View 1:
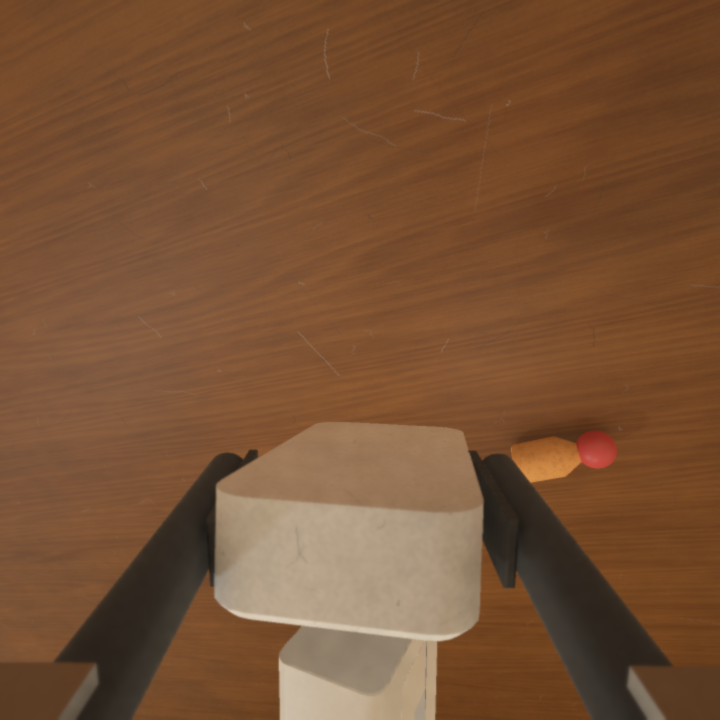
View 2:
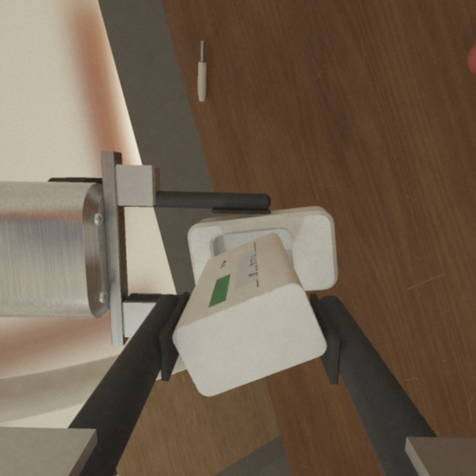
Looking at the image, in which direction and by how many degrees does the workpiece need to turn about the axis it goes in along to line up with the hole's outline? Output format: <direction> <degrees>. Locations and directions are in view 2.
clockwise 16

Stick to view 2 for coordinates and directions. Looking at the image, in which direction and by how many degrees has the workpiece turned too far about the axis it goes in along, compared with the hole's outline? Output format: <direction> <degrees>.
counterclockwise 16

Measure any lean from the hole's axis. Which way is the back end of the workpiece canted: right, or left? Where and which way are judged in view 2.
It's canted right.

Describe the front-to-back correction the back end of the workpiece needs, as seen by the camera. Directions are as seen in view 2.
Leaning away from the camera

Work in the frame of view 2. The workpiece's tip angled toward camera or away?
away

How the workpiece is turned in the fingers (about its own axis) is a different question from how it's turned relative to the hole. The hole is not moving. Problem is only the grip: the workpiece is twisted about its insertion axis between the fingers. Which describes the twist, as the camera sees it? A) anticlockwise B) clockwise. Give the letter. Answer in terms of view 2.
A

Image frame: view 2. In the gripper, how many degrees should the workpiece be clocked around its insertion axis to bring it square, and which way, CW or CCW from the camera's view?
24° CW

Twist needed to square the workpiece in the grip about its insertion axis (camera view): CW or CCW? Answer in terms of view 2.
CW
